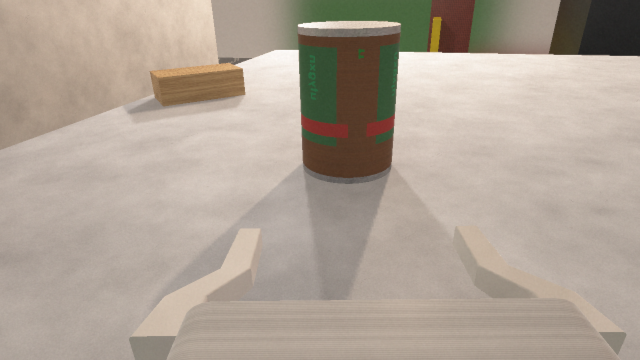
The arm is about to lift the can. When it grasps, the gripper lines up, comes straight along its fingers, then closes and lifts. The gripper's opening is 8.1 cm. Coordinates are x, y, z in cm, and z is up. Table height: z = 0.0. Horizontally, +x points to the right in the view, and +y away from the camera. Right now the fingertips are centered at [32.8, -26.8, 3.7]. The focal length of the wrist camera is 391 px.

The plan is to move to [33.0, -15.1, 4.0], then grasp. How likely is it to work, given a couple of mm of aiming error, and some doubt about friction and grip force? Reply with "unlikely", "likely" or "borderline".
unlikely

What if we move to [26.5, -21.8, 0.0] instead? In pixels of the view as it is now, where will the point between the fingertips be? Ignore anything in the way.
[240, 244]

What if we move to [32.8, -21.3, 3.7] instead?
[348, 180]

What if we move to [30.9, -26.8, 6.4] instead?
[310, 179]

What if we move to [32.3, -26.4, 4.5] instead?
[347, 215]

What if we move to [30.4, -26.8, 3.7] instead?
[300, 237]

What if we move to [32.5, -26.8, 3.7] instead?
[351, 236]

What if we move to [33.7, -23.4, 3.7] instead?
[369, 198]

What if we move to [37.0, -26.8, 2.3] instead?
[454, 263]
